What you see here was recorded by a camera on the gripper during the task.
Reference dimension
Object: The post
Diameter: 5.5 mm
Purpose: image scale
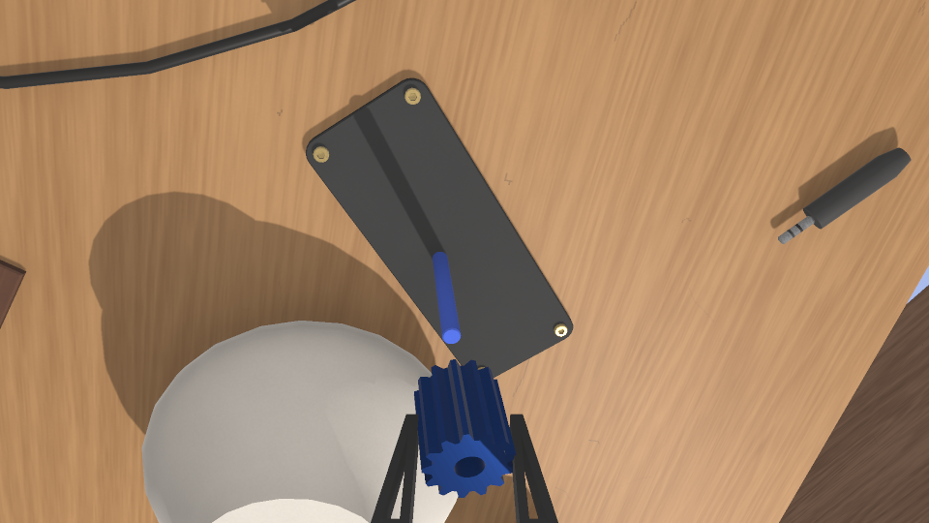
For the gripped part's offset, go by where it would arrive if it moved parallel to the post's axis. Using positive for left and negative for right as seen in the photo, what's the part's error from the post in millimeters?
+0.8 mm
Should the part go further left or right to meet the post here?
right
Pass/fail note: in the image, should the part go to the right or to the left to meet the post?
To the right
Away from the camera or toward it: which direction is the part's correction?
Away from the camera.
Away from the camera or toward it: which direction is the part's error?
Toward the camera.
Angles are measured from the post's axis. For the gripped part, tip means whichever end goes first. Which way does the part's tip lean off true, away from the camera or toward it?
Toward
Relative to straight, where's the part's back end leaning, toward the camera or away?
It's leaning away from the camera.
